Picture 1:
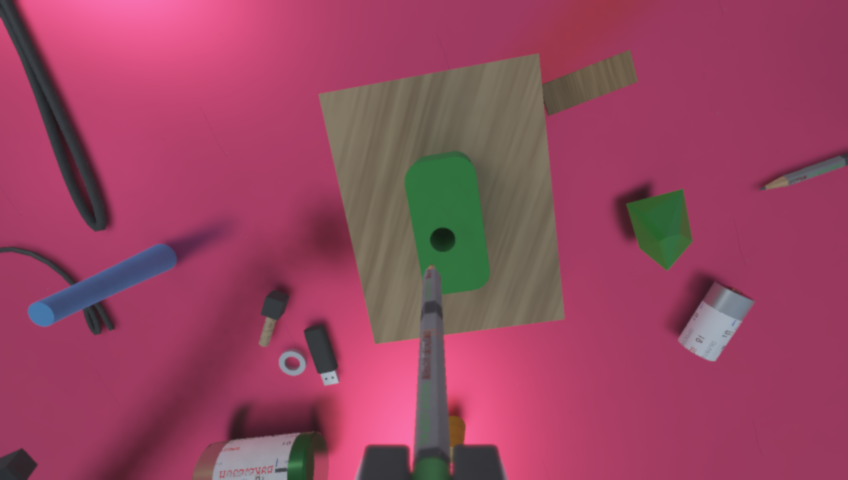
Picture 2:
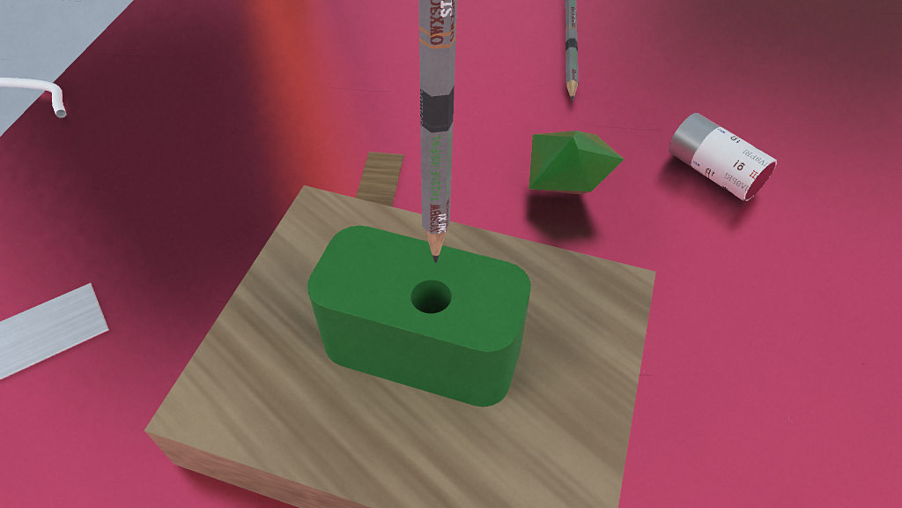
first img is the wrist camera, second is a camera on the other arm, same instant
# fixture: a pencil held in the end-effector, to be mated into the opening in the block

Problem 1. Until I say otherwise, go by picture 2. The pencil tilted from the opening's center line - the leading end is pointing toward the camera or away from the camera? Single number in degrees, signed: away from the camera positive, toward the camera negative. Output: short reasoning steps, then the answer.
If it were straight, the pencil would be seen about 38° from end-on
It's seen about 40° from end-on
Its back end leans 40 - 38 = 2° away from the camera, so its leading end points toward the camera
Final answer: -2
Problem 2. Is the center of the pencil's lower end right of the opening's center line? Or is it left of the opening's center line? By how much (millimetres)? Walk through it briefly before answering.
Leading end at (435, 261), opening at (431, 296)
Gap along the axis ≈ 27.4 mm
Pushed straight in, it lands at (436, 312)
Its miss has a component of 5.3 px right
Scale that way ≈ 2.95 px/mm
Offset = 5.3 / 2.95 = 1.8 mm
Final answer: right, 1.8 mm
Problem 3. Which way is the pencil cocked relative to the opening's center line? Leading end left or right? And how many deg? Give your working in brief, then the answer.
Leading end at (435, 261)
50 mm back along its center line: (436, 129)
If it were straight, that would be at (432, 134)
The difference has a component of 4.7 px right
At about 4.12 px/mm, that's 4.7 / 4.12 = 1.1 mm
Its back end leans asin(1.1 / 50) = 1° that way, so its leading end points left
Final answer: left, 1 degree
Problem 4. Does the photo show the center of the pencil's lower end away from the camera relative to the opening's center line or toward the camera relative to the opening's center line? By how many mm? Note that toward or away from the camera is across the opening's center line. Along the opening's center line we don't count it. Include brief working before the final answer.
Picture 2: leading end at (435, 261), opening at (431, 296)
Picture 1: leading end at (431, 264), opening at (442, 239)
Let g be the gap along the axis, d the offset away from picture 2's camera, and s the offset to the right in picture 2
s ≈ 1.8 mm
In picture 2 it looks 10.4 mm out along the axis: 0.57 g + 0.82 d - 0.01 s = 10.4
In picture 1 it looks 12.3 mm out along the axis: 0.27 g - 0.54 d + 0.8 s = 12.3
Solving: g = 27.5 mm, d = -6.4 mm
Final answer: toward, 6.4 mm
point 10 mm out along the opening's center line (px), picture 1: (442, 245)
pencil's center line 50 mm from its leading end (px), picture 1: (431, 307)
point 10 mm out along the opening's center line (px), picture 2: (430, 279)
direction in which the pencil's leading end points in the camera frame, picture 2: [-0.03, 0.65, 0.76]
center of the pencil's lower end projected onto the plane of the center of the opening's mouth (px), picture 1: (434, 248)
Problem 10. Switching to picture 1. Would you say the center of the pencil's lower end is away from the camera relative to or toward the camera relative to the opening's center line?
away
